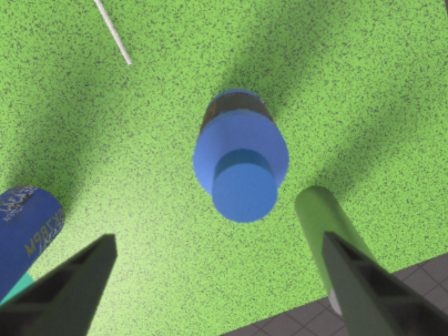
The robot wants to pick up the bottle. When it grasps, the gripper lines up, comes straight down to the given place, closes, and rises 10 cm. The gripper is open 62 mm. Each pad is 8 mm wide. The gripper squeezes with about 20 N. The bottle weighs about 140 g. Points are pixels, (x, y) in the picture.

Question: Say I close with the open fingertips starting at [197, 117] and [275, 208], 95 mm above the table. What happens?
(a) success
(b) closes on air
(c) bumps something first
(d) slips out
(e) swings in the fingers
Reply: a
